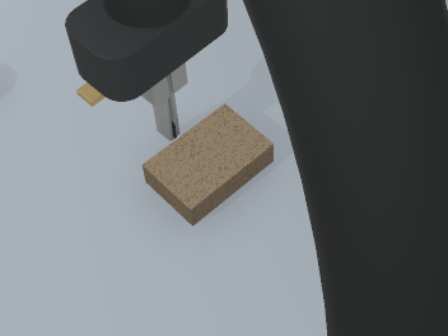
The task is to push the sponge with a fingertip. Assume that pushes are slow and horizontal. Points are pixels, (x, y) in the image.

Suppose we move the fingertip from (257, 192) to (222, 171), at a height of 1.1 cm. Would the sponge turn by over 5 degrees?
No.
